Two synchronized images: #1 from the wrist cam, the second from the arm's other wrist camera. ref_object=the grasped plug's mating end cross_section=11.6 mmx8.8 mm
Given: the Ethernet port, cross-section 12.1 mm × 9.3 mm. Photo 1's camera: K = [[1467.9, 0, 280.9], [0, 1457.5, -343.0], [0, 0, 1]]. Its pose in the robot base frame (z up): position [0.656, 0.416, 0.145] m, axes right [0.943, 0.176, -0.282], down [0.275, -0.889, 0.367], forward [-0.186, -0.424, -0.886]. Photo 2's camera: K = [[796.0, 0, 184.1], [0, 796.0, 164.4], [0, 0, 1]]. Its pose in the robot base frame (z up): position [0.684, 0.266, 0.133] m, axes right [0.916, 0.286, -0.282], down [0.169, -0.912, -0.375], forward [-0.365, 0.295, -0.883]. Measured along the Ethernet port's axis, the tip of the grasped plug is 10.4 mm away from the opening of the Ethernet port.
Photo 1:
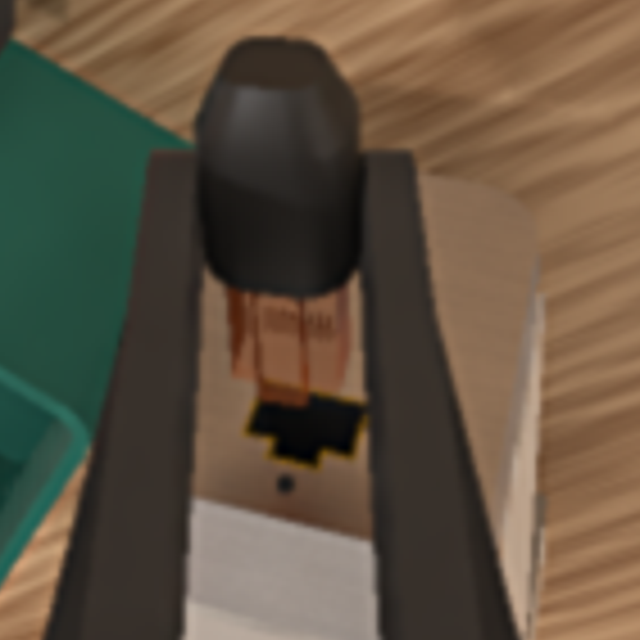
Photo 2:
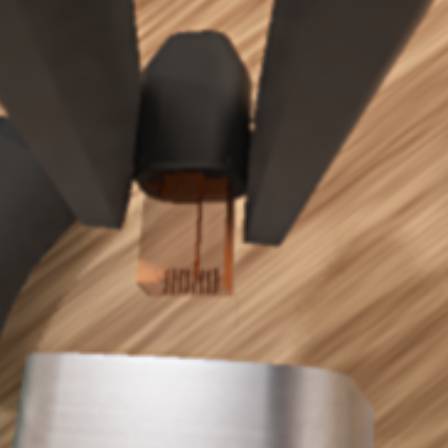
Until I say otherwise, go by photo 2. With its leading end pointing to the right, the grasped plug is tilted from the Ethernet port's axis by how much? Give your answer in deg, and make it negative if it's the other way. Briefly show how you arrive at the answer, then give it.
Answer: Leading end at (184, 290)
30 mm back along its center line: (196, 93)
If it were straight, that would be at (202, 89)
The difference has a component of 5.6 px to the left
At about 6.78 px/mm, that's 5.6 / 6.78 = 0.8 mm
Its rear end leans asin(0.8 / 30) = 2° that way, so its leading end points to the right
Answer: 2

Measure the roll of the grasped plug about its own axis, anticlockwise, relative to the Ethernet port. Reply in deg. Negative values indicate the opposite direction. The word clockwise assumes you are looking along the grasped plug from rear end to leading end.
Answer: 3

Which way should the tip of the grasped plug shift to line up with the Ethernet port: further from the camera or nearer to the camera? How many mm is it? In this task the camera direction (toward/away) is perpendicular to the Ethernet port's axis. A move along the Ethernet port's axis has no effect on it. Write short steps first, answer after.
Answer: Photo 2: leading end at (184, 290), Ethernet port at (187, 373)
Photo 1: leading end at (292, 363), Ethernet port at (306, 418)
Let g be the gap along the axis, d the offset away from photo 2's camera, and s the offset to the right in photo 2
s ≈ -1.4 mm
In photo 2 it looks 10.5 mm out along the axis: 0.99 g - 0.12 d = 10.5
In photo 1 it looks 5.3 mm out along the axis: 0.65 g + 0.76 d + 0.01 s = 5.3
Solving: g = 10.4 mm, d = -1.9 mm
Answer: further, 1.9 mm

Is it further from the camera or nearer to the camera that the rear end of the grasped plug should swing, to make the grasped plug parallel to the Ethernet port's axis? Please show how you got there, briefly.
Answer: Leading end at (184, 290)
30 mm back along its center line: (196, 93)
If it were straight, that would be at (202, 89)
The difference has a component of 4.3 px further from the camera
At about 3.07 px/mm, that's 4.3 / 3.07 = 1.4 mm
Its rear end leans asin(1.4 / 30) = 3° that way, so its leading end points nearer to the camera
Answer: nearer

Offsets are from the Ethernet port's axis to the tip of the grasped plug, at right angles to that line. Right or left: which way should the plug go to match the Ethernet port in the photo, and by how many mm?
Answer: Right, 1.4 mm
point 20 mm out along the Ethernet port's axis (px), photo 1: (303, 281)
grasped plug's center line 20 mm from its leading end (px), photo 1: (283, 211)
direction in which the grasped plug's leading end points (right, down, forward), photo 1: [0.05, 0.94, 0.33]
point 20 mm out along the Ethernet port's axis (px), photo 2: (200, 226)
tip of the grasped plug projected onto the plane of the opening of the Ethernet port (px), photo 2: (177, 370)
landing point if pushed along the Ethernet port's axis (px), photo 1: (294, 433)

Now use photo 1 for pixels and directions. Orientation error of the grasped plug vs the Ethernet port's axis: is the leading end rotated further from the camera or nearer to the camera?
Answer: nearer

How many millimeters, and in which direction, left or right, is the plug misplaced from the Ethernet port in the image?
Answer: 1.4 mm, left

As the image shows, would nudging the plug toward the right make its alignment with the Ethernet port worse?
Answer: No
